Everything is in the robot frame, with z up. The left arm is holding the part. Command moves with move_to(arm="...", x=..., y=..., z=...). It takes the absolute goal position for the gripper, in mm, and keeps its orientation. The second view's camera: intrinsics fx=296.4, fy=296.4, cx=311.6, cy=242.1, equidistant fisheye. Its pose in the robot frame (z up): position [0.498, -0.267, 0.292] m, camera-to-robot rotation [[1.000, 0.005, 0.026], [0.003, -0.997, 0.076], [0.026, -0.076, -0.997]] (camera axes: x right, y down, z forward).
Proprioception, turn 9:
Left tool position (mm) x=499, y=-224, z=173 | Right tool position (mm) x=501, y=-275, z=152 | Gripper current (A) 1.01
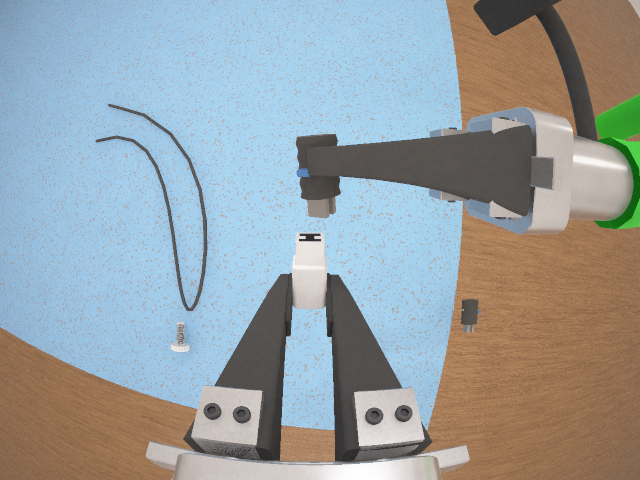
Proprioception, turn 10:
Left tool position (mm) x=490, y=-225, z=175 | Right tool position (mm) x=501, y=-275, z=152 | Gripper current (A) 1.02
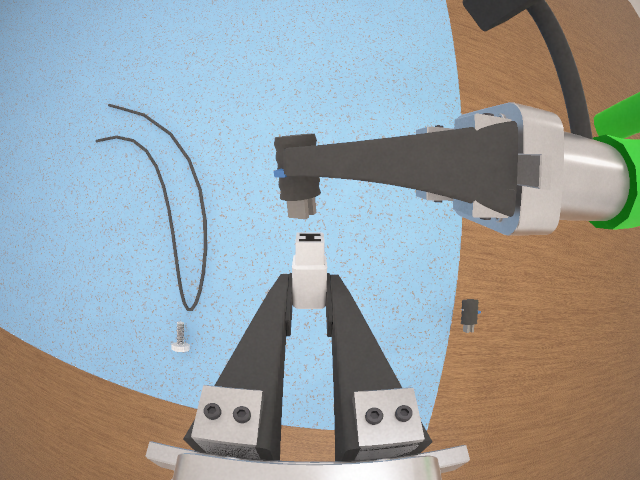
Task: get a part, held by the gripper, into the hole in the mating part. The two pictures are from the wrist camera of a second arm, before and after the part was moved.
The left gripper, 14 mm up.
move_to(arm="left", x=490, y=-225, z=189)
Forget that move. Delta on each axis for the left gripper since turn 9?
x=-9, y=-1, z=2
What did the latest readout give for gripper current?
1.02 A
